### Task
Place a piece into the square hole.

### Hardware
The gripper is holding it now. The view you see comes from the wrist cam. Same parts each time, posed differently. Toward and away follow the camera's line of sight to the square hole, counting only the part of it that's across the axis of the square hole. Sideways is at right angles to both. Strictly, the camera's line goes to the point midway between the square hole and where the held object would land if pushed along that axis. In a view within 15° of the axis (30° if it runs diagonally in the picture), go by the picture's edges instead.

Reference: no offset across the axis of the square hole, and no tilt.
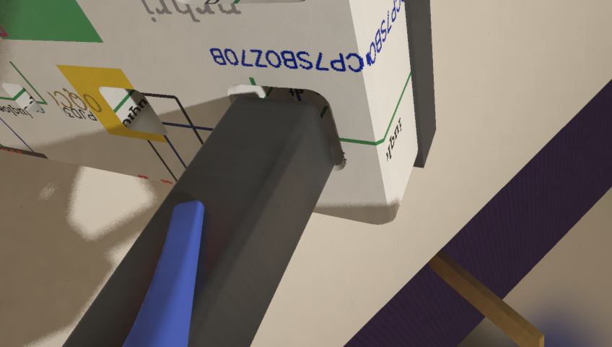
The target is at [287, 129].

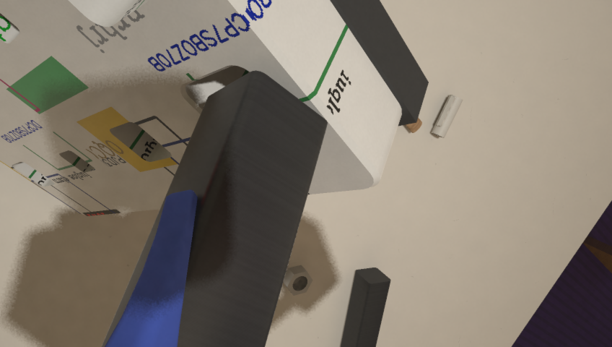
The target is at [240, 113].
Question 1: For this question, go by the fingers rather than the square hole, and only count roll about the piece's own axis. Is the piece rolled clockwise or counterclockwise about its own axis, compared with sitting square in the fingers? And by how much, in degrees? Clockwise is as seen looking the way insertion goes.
counterclockwise, 30°
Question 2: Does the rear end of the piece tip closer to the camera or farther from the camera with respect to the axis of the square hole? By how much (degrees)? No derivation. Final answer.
farther, 4°
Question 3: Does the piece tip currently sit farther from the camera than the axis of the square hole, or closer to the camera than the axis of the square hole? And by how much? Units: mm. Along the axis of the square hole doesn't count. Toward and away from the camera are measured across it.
closer, 12.1 mm
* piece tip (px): [266, 111]

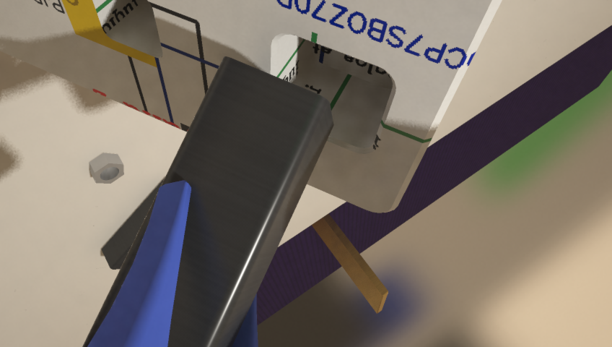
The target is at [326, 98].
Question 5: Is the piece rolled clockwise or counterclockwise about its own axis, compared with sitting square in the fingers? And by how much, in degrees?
clockwise, 24°
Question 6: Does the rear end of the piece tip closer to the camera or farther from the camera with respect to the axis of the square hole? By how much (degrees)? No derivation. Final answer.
farther, 27°
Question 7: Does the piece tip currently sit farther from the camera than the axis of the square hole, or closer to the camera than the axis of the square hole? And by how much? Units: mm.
closer, 0.6 mm
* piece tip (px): [283, 94]

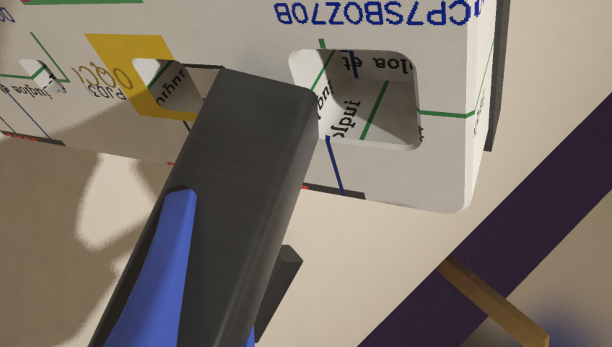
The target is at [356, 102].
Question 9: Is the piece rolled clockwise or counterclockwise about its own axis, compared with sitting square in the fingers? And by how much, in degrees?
clockwise, 16°
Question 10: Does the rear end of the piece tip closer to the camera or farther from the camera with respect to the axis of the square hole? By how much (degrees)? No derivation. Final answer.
farther, 10°
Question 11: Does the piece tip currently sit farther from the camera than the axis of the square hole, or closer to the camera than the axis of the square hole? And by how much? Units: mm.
farther, 11.8 mm
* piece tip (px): [271, 106]

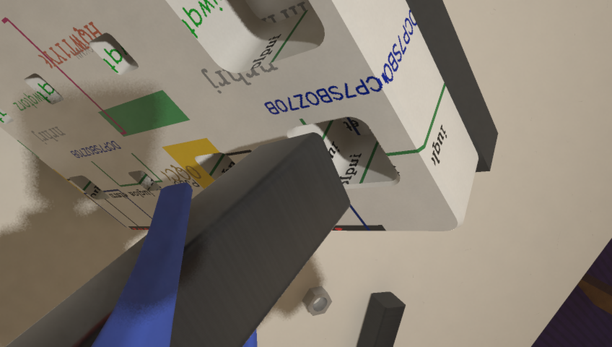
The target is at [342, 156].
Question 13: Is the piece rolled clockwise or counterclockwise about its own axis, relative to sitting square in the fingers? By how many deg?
counterclockwise, 22°
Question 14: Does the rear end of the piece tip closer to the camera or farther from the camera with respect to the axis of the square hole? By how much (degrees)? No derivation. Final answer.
closer, 16°
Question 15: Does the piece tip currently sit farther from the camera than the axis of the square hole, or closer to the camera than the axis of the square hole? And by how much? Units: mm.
closer, 2.1 mm
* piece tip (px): [302, 176]

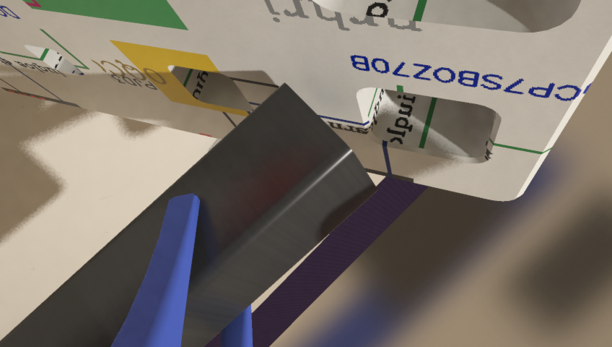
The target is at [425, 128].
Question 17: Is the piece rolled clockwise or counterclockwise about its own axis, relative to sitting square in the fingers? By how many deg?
clockwise, 11°
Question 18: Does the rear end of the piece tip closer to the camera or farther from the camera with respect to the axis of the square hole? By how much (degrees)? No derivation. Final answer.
farther, 13°
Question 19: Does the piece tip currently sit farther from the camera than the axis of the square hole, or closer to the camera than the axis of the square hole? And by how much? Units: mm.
closer, 2.2 mm
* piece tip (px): [332, 138]

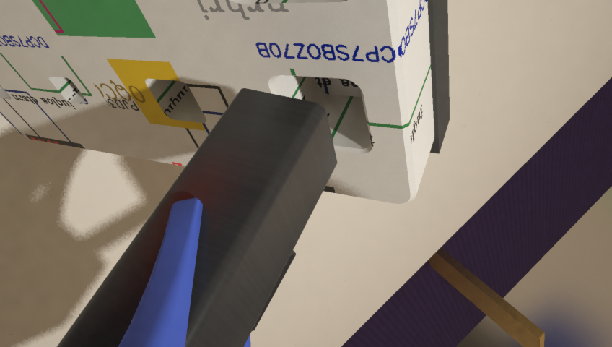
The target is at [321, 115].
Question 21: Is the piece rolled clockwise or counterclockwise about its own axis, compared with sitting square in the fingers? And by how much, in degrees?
clockwise, 5°
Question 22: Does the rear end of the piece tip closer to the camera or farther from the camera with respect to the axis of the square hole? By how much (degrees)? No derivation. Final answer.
farther, 4°
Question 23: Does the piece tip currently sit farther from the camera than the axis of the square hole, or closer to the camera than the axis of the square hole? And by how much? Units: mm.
closer, 9.4 mm
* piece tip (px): [289, 128]

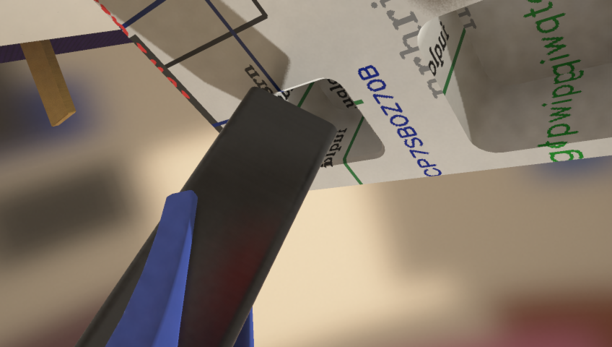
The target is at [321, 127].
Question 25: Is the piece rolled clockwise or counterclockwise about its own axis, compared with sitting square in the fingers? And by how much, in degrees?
clockwise, 30°
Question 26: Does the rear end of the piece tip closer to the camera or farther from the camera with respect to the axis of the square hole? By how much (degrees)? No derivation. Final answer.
0°
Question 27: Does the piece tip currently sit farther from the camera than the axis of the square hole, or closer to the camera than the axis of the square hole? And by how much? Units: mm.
closer, 0.7 mm
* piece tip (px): [285, 133]
